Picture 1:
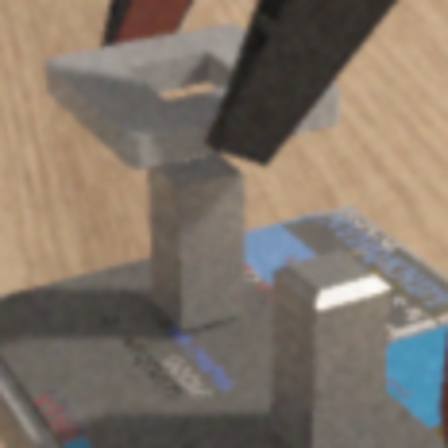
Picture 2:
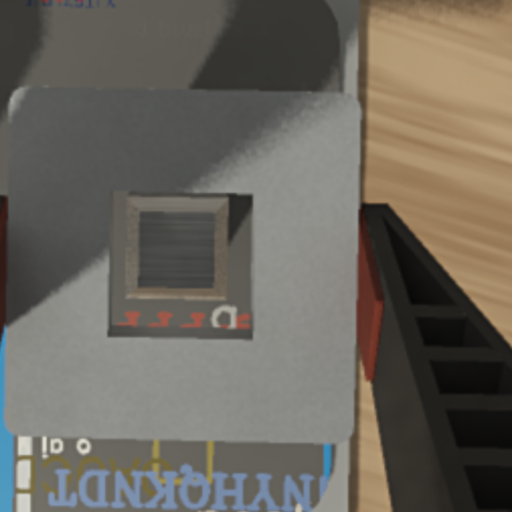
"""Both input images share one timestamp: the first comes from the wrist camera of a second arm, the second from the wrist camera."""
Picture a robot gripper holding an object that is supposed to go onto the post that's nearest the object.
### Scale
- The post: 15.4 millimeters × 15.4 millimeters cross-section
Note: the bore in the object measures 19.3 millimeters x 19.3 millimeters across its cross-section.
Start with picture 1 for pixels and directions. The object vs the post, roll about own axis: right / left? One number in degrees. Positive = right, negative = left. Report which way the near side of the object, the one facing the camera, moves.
0
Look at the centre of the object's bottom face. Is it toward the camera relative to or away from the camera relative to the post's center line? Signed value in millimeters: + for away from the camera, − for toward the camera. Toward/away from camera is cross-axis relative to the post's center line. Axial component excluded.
+0.4
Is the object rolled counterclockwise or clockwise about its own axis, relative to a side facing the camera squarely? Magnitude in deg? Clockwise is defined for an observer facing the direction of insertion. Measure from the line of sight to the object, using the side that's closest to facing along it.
counterclockwise, 26°
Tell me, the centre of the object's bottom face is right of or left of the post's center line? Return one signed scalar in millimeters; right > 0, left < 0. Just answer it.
-1.1
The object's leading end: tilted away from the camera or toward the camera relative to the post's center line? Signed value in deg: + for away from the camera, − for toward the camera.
0
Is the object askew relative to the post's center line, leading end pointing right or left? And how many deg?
0°
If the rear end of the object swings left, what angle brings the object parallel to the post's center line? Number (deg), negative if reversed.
0
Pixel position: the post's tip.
[195, 158]
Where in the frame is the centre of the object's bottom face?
[188, 106]
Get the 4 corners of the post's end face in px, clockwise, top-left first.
[159, 154], [206, 143], [231, 162], [182, 174]
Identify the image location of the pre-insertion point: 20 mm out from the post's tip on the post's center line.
[193, 69]
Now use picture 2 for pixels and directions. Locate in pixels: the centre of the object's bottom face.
[181, 257]
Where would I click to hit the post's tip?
[176, 250]
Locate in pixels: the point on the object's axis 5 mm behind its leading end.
[181, 262]
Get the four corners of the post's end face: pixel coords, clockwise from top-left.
[139, 211], [215, 212], [213, 289], [137, 287]
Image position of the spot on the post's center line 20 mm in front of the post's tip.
[175, 272]
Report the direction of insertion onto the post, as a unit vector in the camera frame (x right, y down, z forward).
[0.01, -0.02, 1.00]
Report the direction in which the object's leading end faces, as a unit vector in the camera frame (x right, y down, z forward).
[0.01, -0.02, 1.00]
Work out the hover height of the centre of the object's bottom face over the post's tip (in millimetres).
11.6 mm
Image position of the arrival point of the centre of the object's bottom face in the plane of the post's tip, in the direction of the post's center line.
[182, 245]
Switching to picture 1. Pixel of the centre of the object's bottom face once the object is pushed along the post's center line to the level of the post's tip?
[189, 157]
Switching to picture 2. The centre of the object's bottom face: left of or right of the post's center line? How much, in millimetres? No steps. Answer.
right, 0.8 mm
